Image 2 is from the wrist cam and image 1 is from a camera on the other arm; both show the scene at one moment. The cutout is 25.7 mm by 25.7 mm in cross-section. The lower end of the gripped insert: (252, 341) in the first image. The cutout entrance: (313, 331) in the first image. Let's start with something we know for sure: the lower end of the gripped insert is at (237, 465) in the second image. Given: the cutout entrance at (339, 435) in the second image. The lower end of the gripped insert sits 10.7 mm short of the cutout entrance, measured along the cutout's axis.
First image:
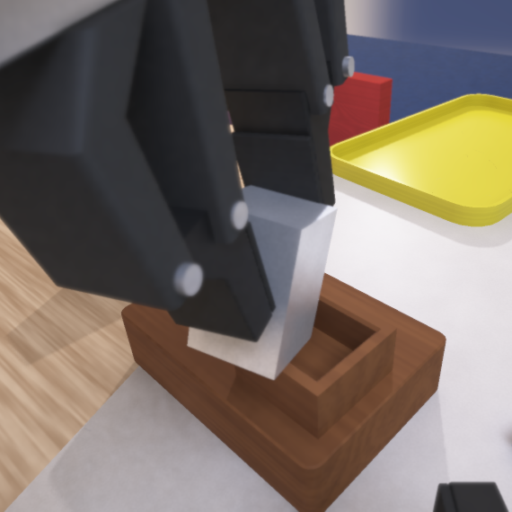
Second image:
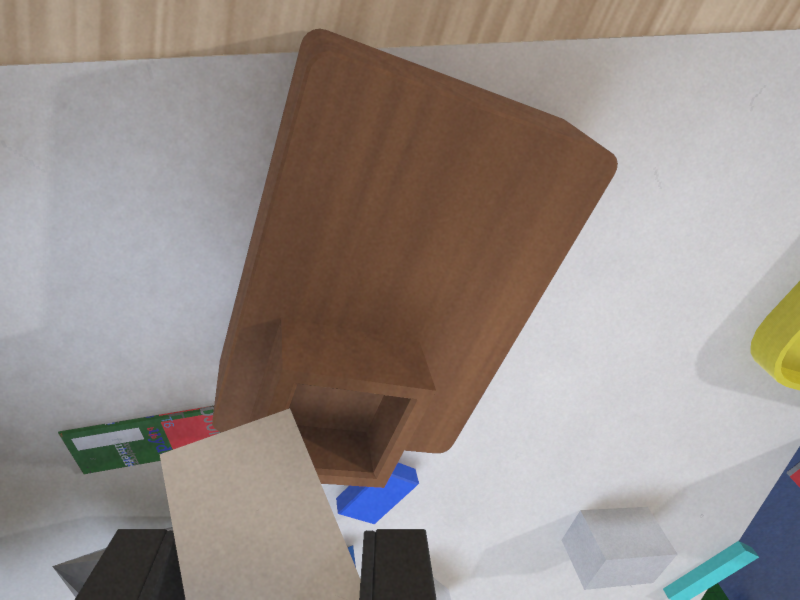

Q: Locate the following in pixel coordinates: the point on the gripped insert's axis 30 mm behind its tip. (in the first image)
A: (270, 229)
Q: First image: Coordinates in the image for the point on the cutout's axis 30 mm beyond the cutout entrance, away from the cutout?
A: (312, 243)
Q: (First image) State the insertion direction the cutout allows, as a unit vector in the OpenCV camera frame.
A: [0.01, 0.83, 0.55]
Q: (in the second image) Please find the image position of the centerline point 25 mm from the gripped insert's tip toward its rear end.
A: (275, 591)
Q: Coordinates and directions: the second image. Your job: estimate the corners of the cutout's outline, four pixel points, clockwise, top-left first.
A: (297, 387), (412, 401), (374, 476), (268, 468)
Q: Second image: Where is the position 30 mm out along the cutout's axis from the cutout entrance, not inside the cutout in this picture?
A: (355, 566)
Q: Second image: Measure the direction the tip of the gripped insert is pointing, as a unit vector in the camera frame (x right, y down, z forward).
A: [-0.45, -0.59, 0.67]
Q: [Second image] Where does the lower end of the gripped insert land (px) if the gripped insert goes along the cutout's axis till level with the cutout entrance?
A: (240, 423)
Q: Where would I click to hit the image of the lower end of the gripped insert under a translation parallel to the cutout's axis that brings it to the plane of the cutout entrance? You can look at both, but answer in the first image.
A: (255, 371)
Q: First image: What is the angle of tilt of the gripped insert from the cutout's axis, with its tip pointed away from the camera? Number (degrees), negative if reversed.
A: -11
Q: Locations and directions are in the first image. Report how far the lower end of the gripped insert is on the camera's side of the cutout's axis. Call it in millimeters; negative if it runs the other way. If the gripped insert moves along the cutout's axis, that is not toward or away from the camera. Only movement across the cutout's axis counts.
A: 14.1
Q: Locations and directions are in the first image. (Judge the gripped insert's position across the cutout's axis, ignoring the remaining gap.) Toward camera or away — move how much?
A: 14.1 mm away from the camera.
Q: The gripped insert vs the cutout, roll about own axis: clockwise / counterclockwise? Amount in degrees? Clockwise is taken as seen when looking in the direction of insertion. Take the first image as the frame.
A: counterclockwise, 21°
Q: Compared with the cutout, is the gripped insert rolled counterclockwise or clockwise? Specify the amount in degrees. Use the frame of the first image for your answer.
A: counterclockwise, 21°
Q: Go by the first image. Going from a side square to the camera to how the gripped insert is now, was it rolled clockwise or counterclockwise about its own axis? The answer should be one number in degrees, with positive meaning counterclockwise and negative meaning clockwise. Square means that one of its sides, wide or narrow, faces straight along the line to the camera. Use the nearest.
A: -23
